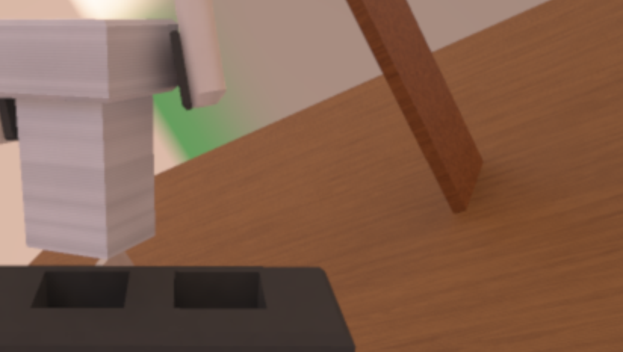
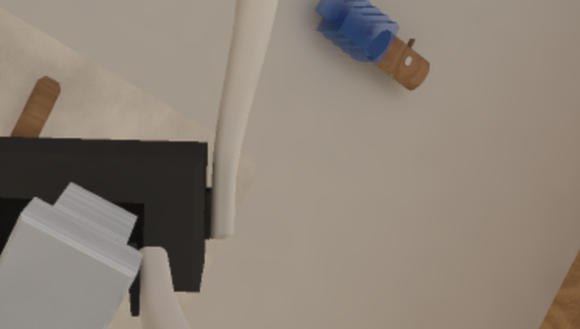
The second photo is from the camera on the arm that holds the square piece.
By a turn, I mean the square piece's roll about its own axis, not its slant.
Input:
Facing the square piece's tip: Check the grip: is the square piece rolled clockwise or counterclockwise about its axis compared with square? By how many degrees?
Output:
26 degrees counterclockwise
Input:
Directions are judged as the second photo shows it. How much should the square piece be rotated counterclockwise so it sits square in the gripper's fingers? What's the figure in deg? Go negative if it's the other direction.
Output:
26
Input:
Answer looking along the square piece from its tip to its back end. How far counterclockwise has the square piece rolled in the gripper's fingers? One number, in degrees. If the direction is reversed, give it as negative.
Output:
26
